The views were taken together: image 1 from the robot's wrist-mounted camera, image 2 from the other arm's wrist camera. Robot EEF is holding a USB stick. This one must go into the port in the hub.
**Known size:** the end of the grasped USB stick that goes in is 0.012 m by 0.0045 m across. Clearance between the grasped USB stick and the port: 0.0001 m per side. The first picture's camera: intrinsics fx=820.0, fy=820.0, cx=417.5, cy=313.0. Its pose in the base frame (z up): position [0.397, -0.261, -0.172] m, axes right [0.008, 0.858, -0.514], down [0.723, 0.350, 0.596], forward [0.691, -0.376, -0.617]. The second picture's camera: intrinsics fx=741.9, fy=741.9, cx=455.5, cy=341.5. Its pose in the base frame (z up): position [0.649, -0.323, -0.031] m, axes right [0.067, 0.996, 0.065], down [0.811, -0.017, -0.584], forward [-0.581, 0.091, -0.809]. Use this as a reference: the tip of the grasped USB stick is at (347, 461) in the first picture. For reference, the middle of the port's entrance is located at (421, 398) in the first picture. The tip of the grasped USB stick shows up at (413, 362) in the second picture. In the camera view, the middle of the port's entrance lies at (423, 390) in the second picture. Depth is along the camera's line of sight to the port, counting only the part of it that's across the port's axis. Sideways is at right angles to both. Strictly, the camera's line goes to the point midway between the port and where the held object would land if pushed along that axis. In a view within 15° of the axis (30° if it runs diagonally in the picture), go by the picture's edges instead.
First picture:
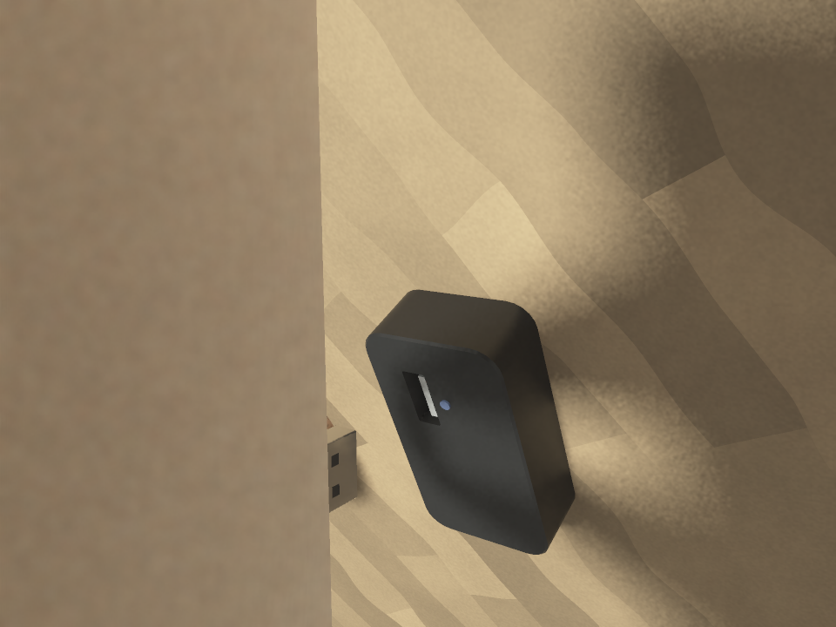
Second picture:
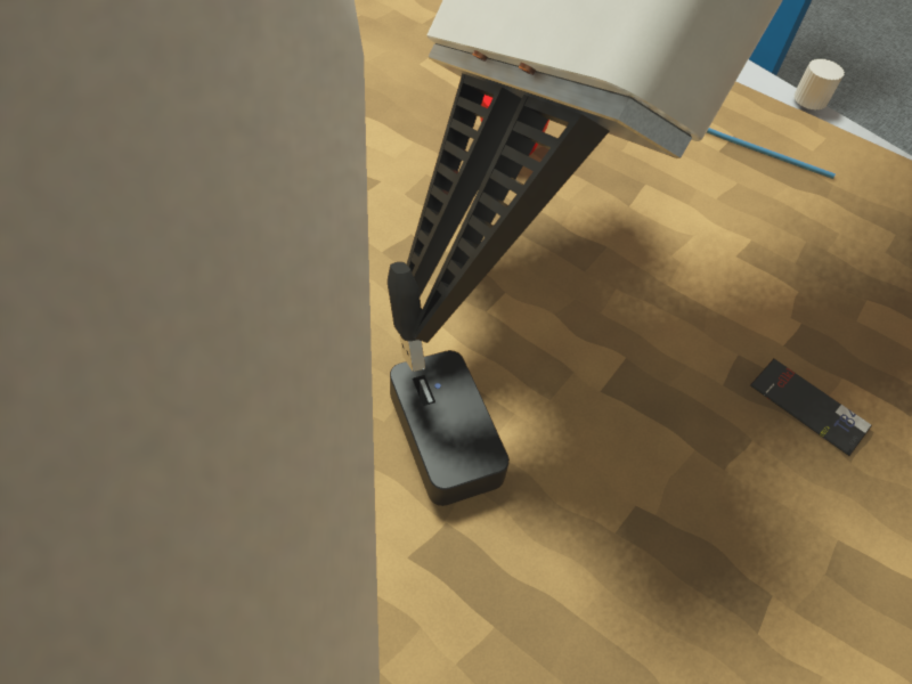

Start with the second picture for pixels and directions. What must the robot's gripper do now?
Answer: Swing the USB stick's tail end 9° right and 25° closer to the camera, pivoting on its tip. Move the USB stick 3.8 mm right and 0.5 mm farther from the camera. Then slide it straight in.
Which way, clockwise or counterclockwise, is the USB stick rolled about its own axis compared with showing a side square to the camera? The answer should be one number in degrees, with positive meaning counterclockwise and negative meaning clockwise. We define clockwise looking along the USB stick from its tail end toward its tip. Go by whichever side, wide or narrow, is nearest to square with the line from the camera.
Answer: 13
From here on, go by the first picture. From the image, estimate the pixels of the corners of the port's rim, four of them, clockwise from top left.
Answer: (401, 370), (423, 375), (441, 426), (419, 420)
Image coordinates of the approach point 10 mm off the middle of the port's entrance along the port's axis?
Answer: (391, 437)
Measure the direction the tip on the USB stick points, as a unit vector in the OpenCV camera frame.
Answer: [0.57, -0.18, 0.80]
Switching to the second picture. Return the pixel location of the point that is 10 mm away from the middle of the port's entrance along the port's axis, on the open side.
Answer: (424, 374)
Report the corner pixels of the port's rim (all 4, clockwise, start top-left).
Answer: (411, 378), (424, 374), (436, 402), (423, 406)
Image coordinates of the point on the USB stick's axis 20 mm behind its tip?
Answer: (406, 309)
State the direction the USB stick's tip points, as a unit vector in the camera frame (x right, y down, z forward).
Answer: [0.10, 0.87, 0.48]
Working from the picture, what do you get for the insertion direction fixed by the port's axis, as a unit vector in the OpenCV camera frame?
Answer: [-0.06, 0.58, 0.81]
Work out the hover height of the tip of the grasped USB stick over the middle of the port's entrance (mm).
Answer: 17.9
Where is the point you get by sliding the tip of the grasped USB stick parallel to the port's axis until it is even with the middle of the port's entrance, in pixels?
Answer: (412, 391)
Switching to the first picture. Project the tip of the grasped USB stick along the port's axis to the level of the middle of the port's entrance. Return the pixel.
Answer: (403, 391)
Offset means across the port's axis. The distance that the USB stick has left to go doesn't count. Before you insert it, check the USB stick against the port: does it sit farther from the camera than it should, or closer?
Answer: Farther
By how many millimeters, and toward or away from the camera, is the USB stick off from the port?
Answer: 1.8 mm away from the camera.
